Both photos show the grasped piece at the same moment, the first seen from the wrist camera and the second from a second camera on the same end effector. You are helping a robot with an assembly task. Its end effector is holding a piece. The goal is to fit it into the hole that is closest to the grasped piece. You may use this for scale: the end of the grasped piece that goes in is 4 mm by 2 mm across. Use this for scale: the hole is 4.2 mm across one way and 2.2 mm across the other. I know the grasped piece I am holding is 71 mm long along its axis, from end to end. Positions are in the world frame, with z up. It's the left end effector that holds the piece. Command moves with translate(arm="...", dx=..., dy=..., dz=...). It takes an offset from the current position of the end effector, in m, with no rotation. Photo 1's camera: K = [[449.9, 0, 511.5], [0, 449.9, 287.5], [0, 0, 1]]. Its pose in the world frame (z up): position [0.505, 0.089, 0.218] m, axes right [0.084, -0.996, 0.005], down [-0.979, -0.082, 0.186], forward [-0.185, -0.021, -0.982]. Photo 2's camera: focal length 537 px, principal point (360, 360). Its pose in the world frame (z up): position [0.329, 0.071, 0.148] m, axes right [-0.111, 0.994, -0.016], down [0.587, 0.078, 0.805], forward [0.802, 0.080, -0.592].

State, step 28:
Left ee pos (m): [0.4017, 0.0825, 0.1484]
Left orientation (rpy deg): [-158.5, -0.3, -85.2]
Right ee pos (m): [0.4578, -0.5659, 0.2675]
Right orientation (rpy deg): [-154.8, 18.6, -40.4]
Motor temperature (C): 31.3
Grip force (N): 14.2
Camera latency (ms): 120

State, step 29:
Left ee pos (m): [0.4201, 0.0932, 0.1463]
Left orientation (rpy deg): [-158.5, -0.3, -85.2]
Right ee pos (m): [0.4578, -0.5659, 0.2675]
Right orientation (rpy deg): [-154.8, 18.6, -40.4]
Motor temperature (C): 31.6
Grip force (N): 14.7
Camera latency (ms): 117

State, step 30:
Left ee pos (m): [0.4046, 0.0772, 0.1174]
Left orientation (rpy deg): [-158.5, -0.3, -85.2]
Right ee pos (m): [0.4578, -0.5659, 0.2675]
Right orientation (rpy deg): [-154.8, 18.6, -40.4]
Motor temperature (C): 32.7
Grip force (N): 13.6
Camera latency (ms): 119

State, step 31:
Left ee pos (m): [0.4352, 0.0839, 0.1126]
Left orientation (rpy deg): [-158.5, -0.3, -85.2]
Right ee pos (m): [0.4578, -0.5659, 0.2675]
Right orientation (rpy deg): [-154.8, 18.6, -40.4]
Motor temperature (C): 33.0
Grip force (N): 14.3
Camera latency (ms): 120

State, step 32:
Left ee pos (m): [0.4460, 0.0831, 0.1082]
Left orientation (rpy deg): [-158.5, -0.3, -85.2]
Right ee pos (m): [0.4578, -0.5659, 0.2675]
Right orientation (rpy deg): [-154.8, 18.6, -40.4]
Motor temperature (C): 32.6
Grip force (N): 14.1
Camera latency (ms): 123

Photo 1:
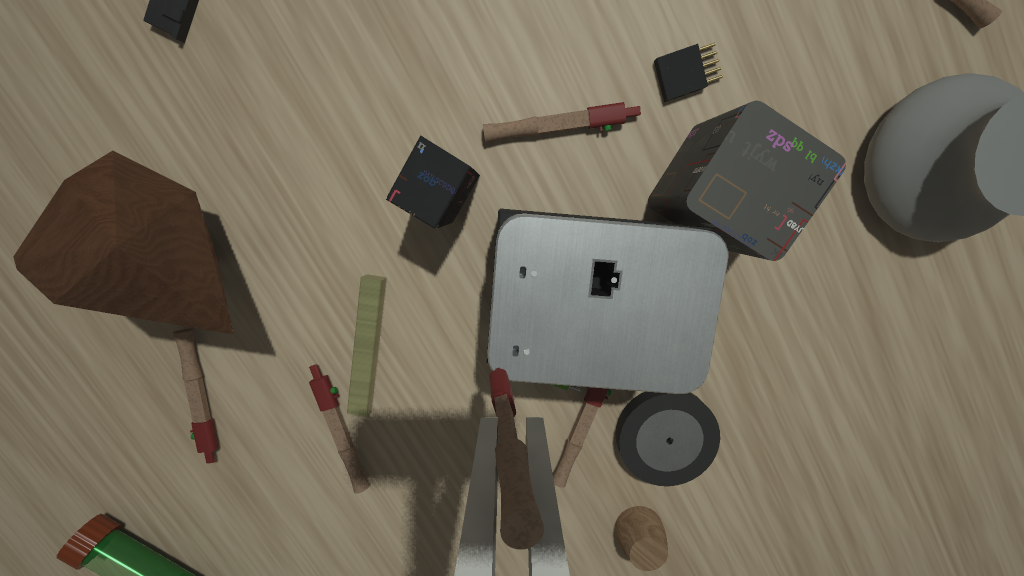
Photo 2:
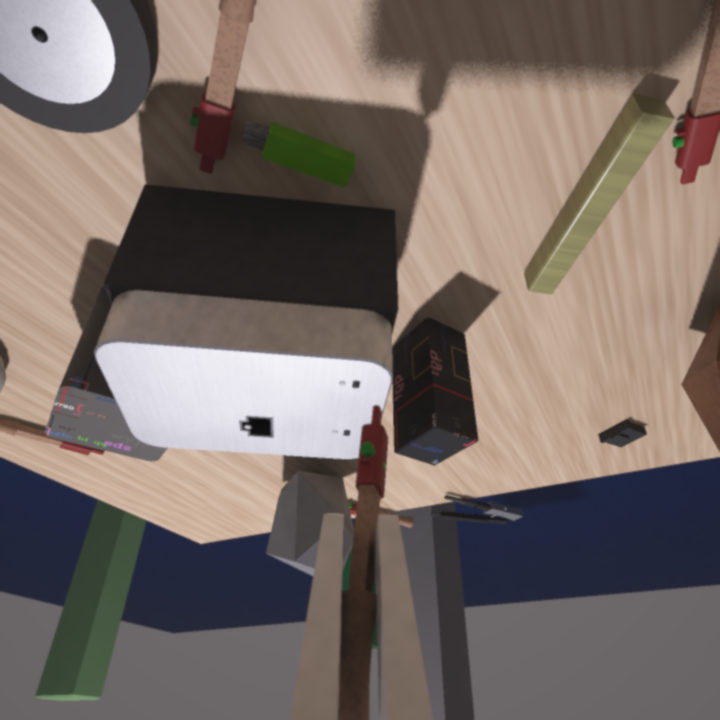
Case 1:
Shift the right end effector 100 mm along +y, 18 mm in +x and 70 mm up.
translate(arm="right", dx=0.0180, dy=0.1000, dz=0.0700)
